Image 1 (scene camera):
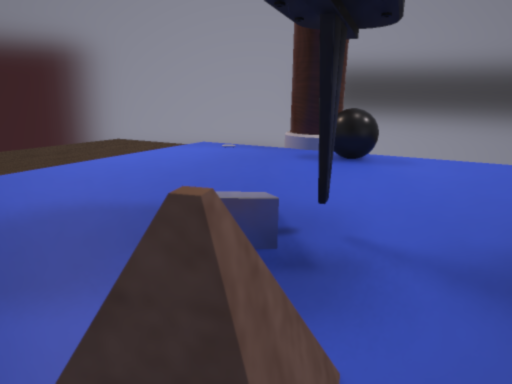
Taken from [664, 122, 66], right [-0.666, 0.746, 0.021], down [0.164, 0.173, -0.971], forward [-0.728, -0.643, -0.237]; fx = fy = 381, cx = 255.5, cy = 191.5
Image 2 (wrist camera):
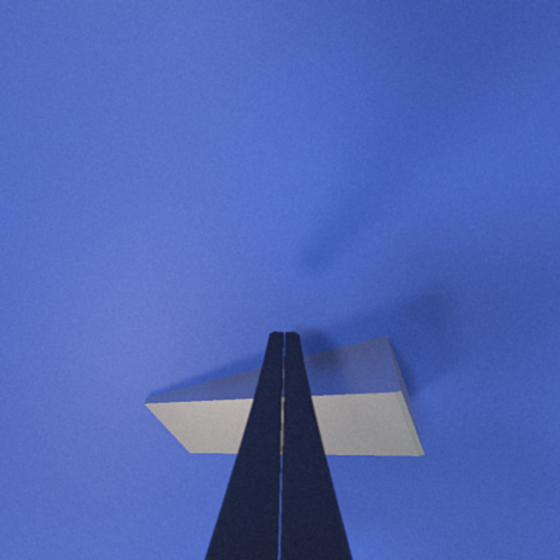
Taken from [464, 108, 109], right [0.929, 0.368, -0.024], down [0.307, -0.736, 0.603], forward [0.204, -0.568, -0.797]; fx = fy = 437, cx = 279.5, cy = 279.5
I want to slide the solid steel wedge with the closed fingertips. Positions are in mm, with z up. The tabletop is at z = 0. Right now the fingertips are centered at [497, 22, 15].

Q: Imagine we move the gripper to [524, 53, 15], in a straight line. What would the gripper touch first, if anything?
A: Nothing

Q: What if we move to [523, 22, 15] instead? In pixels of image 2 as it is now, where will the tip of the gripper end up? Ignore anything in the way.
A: [362, 358]

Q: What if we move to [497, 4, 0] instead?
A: [266, 338]
